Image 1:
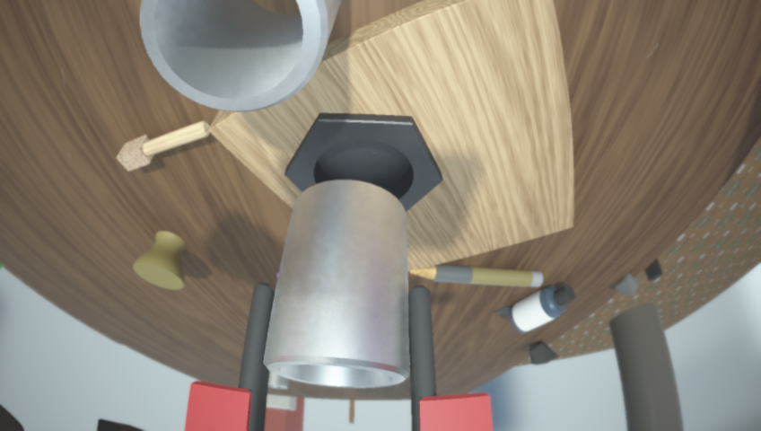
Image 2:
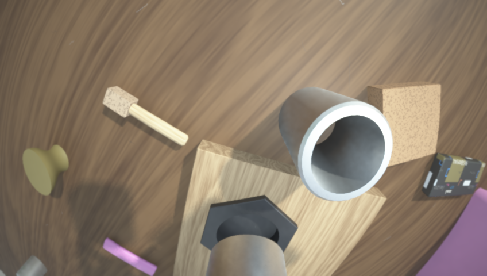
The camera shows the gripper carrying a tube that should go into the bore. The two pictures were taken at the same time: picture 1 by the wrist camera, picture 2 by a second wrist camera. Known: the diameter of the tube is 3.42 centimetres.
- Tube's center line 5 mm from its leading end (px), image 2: (246, 268)
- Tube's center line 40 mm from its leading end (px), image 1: (337, 352)
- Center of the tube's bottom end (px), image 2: (246, 260)
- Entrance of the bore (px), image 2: (247, 238)
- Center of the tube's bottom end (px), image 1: (349, 219)
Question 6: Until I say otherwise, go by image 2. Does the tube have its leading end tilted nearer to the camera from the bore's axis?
No
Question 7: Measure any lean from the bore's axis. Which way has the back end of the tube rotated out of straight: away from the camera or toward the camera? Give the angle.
Toward the camera, 2°
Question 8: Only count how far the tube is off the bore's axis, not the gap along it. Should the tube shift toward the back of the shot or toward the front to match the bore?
Toward the back
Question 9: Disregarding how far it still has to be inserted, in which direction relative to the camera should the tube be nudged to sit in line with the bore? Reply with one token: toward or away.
away
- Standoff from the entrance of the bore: 20 mm
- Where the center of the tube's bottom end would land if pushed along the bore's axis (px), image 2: (247, 231)
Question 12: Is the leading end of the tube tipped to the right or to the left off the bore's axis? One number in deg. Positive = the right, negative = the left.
1
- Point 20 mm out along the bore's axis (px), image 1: (361, 225)
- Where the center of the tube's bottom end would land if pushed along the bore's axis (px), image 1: (352, 170)
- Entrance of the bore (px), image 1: (363, 177)
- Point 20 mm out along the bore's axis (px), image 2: (247, 266)
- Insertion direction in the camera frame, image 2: [0.03, -0.31, 0.95]
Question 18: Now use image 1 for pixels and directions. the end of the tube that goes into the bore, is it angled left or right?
right
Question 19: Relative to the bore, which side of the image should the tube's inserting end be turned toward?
Left
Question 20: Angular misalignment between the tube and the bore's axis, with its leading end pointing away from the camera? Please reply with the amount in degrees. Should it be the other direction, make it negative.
1
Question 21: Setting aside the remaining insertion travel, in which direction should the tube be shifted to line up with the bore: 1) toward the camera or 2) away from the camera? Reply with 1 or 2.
2
